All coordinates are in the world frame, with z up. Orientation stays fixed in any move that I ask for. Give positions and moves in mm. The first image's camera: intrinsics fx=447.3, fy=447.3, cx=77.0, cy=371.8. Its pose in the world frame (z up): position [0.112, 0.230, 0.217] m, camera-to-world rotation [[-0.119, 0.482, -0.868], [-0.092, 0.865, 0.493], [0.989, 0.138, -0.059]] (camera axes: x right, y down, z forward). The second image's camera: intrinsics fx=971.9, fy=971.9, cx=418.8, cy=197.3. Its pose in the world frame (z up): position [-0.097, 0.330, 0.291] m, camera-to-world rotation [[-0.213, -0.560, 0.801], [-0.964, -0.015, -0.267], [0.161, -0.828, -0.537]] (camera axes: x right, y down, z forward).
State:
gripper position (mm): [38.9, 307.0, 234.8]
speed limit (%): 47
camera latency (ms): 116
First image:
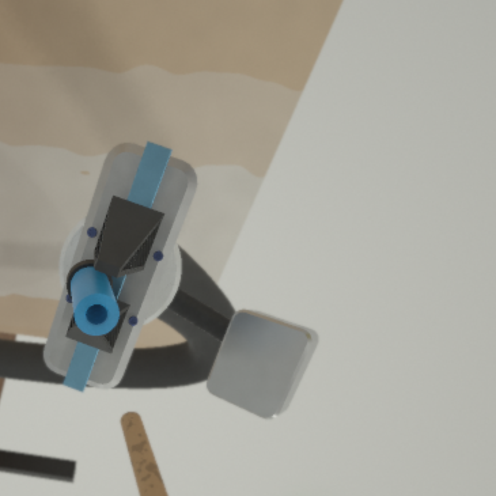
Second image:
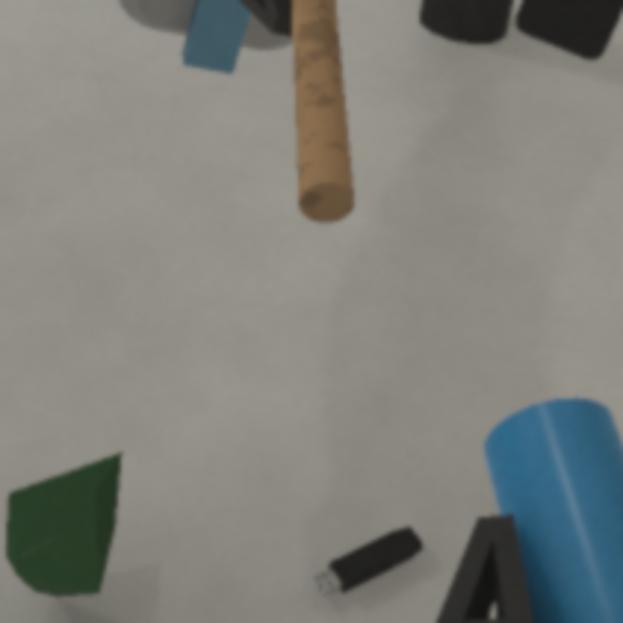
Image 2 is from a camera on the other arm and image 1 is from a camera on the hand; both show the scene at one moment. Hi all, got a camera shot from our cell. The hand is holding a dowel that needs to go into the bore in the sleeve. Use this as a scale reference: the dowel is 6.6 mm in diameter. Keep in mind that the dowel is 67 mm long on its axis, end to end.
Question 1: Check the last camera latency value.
116 ms
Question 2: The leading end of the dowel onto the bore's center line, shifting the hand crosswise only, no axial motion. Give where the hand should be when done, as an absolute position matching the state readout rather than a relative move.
[40.8, 283.3, 224.1]
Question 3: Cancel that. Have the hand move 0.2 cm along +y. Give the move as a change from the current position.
[0.0, 2.0, 0.0]
